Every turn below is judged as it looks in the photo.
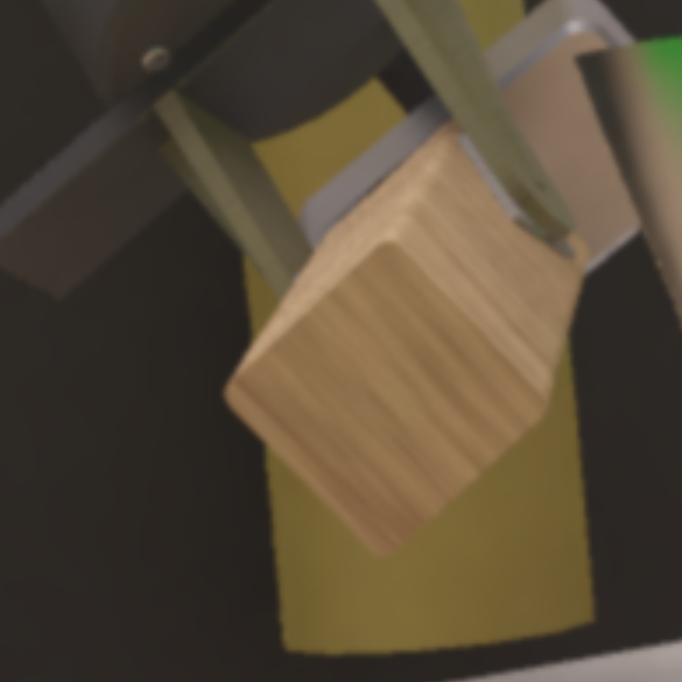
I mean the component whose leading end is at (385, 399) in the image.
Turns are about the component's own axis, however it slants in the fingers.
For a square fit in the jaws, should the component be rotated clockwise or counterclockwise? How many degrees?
2° clockwise
